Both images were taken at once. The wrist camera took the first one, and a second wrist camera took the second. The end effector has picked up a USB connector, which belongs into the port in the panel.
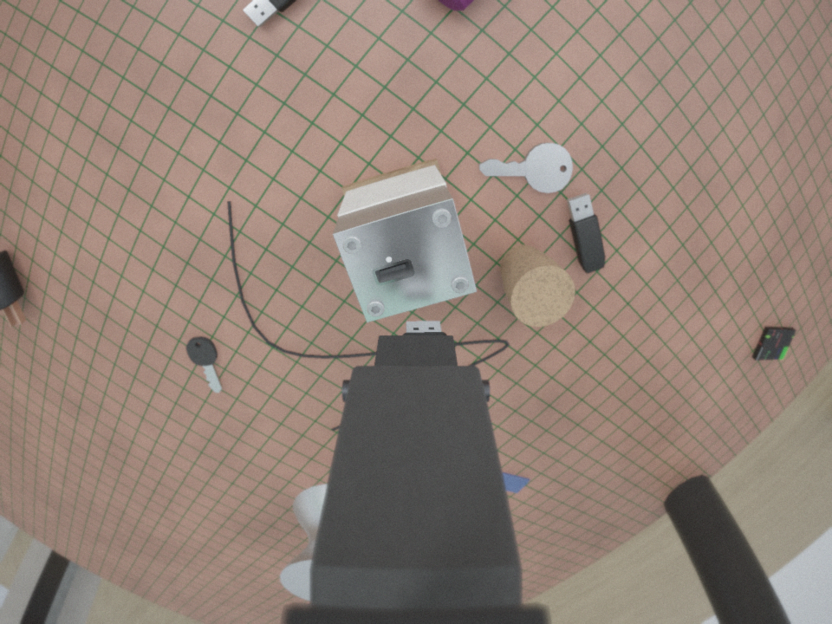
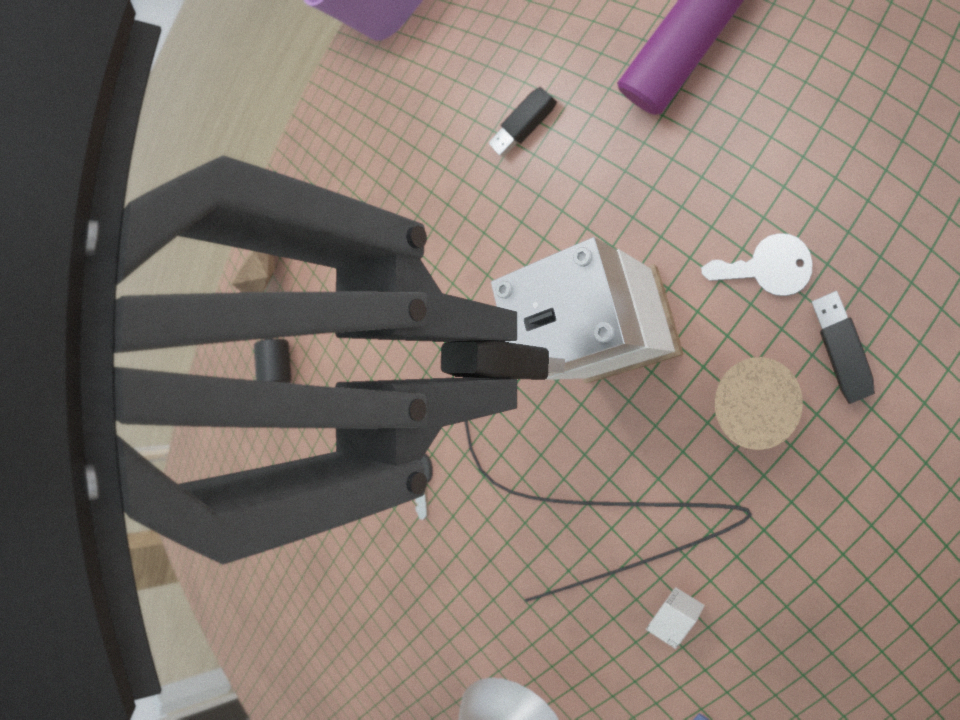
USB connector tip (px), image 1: (423, 326)
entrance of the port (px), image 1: (393, 272)
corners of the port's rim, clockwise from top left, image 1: (374, 271), (408, 261), (412, 273), (379, 283)
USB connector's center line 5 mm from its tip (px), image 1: (423, 333)
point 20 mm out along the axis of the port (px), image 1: (394, 297)
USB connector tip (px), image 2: (548, 365)
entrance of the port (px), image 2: (539, 319)
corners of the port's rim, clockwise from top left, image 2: (522, 318), (553, 306), (557, 321), (526, 332)
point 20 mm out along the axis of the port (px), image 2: (508, 314)
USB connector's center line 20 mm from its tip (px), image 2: (513, 362)
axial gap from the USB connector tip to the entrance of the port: 12.0 mm
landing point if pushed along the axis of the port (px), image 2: (565, 365)
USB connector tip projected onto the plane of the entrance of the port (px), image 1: (420, 310)

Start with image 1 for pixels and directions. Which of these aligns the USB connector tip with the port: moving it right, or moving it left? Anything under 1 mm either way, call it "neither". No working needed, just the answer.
left

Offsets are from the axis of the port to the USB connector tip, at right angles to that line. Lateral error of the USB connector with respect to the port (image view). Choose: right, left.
Right

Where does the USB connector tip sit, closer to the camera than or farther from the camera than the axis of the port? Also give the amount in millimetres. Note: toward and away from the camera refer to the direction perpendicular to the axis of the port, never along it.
16.7 mm farther

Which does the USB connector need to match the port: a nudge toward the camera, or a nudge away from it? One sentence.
It needs a nudge toward the camera.

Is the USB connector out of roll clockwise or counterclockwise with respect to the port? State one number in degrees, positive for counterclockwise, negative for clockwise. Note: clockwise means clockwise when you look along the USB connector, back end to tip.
-15.9

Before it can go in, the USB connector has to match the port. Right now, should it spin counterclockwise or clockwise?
counterclockwise

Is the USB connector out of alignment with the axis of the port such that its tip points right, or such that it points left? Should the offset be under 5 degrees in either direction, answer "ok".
ok

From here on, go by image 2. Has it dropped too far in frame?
Yes
